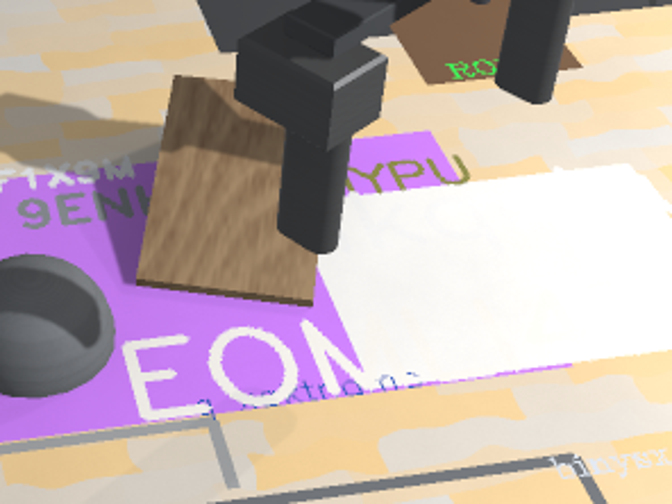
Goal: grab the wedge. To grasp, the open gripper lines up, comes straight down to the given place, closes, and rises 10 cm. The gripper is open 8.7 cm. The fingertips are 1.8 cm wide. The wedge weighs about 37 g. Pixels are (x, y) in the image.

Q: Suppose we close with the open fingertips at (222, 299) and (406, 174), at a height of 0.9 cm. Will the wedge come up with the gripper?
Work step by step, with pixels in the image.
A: Way in: clear.
The fingers overlap it by 0.5 cm from their tips.
They meet a corner or a slope.
That's too steep for friction to hold.
Answer: No
